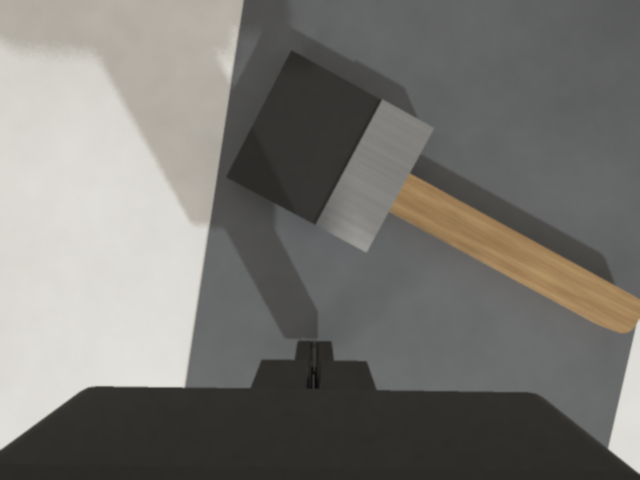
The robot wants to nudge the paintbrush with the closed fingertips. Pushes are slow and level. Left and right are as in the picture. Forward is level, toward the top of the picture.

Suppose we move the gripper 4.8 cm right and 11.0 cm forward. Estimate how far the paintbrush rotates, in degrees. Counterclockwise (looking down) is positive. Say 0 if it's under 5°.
-25

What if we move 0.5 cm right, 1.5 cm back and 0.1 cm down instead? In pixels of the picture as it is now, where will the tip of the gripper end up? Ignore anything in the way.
(324, 386)
